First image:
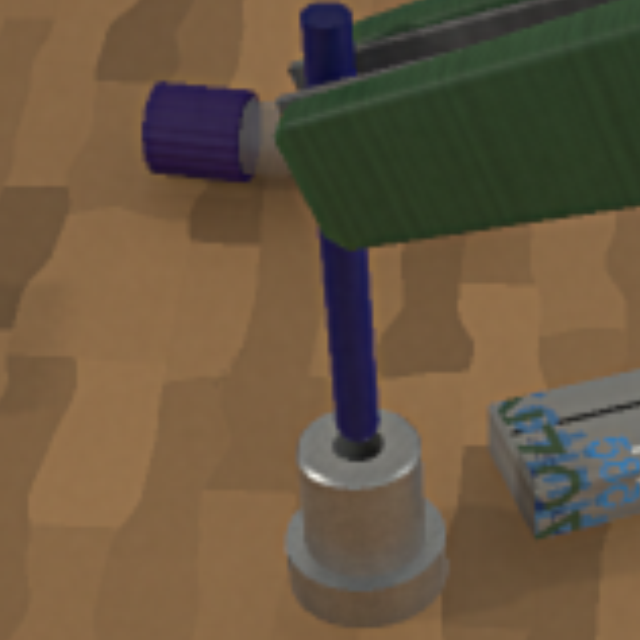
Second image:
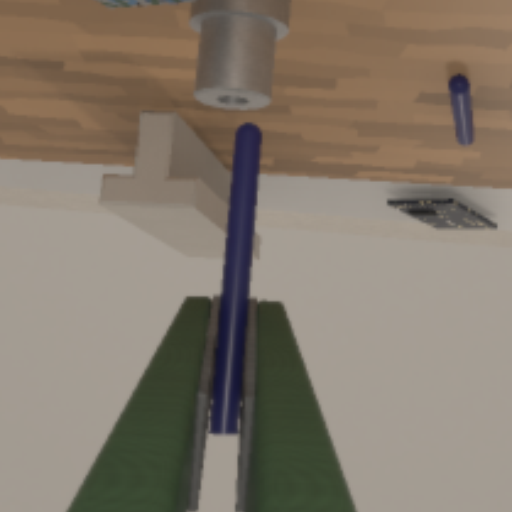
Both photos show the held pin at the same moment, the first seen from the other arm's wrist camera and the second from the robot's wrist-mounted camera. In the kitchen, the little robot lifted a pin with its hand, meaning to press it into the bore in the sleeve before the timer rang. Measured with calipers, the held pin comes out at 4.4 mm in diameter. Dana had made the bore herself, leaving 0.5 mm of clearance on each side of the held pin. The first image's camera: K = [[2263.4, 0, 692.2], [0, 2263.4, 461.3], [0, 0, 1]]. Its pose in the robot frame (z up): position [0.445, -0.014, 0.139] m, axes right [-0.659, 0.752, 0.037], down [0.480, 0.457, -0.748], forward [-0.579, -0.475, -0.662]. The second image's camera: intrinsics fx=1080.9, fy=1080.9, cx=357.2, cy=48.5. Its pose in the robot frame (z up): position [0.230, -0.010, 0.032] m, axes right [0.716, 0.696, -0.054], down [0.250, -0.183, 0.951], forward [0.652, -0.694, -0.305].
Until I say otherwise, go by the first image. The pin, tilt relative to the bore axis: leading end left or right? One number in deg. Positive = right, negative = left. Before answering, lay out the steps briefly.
Leading end at [358, 437]
30 mm back along its center line: [339, 188]
If it were straight, that would be at [338, 188]
The difference has a component of 0.4 px right
At about 11.11 px/mm, that's 0.4 / 11.11 = 0.0 mm
Its back end leans asin(0.0 / 30) = 0° that way
Final answer: 0
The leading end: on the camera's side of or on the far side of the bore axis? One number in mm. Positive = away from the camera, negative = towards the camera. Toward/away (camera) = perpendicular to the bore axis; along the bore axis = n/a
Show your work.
The first image: leading end at [358, 437], bore at [358, 444]
The second image: leading end at [249, 123], bore at [232, 100]
Let g be the gap along the axis, d the offset away from the first image's camera, and s the offset to the right in the first image
s ≈ 0.1 mm
In the first image it looks 0.7 mm out along the axis: 0.76 g + 0.65 d = 0.7
In the second image it looks 3.1 mm across the axis (right is positive): -0.97 d - 0.24 s = 3.1
Solving: g = 3.7 mm, d = -3.2 mm
Final answer: -3.2
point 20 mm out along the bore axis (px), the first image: [345, 287]
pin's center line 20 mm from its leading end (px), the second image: [239, 246]
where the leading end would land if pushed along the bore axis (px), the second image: [251, 100]
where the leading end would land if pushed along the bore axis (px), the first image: [361, 465]
